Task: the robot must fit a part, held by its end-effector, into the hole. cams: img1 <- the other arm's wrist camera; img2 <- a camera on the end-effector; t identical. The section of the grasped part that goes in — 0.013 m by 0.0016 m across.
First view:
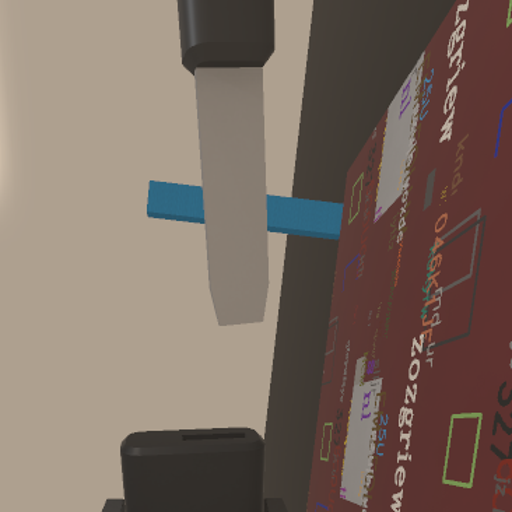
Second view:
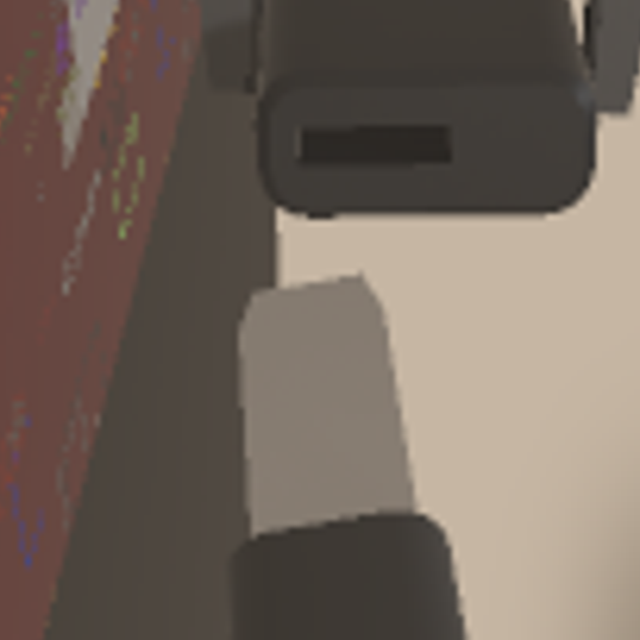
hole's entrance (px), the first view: (214, 436)
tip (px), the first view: (241, 323)
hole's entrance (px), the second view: (375, 146)
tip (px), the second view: (308, 287)
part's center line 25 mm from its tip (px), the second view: (323, 426)
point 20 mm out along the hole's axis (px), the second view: (378, 226)
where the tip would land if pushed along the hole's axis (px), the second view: (310, 182)
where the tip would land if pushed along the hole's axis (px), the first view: (239, 430)
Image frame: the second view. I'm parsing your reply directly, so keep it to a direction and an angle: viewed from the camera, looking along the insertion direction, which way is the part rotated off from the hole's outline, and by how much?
counterclockwise 8°
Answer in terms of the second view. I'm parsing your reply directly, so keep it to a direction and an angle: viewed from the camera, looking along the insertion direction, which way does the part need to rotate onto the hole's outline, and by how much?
clockwise 8°
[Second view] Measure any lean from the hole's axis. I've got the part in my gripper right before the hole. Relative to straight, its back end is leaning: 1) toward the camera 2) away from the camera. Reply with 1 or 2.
2
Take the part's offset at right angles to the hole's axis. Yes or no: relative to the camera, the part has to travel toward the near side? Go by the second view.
Yes
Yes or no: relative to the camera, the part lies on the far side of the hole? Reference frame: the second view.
Yes
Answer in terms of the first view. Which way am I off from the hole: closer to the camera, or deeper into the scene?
Deeper into the scene.
